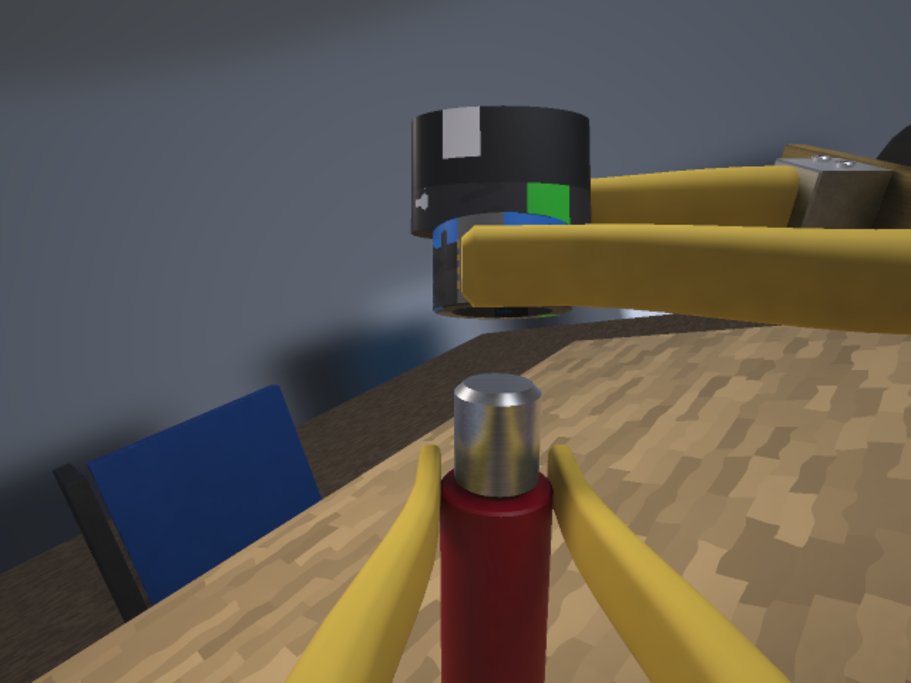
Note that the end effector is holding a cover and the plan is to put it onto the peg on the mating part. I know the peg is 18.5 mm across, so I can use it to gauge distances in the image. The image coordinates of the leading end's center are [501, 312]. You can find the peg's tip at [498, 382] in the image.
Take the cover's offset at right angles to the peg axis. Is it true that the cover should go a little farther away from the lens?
Yes
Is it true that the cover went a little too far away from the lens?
No
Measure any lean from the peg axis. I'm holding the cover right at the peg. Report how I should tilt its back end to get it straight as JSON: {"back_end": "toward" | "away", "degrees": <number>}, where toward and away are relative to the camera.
{"back_end": "toward", "degrees": 16}
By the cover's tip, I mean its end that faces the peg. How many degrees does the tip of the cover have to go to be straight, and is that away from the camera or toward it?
16°, away from the camera
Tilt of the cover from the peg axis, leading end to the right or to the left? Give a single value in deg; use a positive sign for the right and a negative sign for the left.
1
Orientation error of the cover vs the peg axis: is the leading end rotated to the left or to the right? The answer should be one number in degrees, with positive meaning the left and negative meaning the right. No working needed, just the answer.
-1
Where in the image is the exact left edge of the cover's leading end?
[433, 312]
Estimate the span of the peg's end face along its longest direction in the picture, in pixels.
70
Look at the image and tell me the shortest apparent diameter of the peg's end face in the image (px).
20
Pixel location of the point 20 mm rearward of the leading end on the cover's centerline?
[501, 214]
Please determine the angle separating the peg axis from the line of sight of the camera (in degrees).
73
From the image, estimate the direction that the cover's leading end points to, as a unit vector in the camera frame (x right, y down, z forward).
[0.00, 1.00, -0.06]
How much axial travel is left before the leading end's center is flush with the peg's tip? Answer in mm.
15.5 mm
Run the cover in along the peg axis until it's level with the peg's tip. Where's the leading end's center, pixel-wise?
[500, 386]
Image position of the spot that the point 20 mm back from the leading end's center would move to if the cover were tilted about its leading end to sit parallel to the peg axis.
[503, 209]
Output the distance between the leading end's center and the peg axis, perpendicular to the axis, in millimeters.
2.5
